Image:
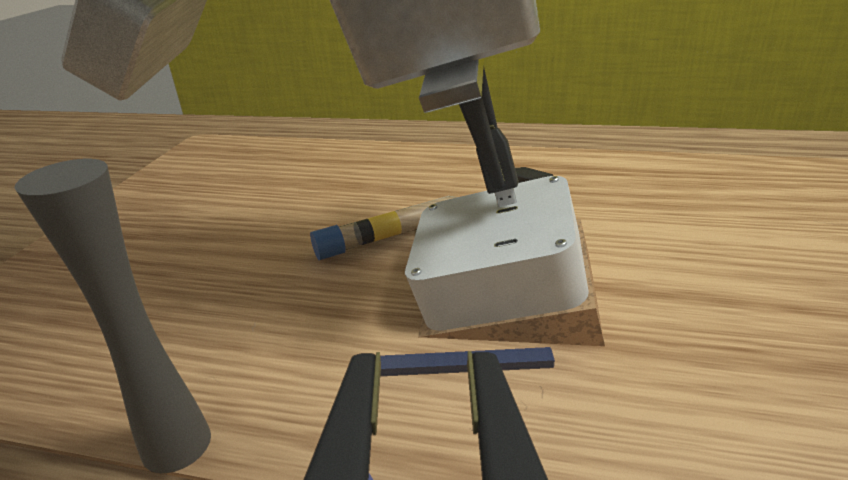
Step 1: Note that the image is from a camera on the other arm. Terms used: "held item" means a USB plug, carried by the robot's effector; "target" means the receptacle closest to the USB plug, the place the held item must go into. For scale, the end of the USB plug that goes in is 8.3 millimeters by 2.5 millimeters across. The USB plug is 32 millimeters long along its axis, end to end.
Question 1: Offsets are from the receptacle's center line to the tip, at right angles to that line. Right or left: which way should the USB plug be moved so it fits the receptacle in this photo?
left
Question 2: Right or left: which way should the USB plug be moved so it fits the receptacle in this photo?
left
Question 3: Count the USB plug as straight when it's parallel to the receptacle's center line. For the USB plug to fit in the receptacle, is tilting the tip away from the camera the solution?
Yes
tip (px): (507, 204)
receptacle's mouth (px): (507, 209)
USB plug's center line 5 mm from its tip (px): (504, 193)
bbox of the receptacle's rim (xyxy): [497, 206, 516, 213]
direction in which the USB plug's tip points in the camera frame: [0.28, 0.93, 0.23]
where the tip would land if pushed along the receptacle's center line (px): (509, 209)
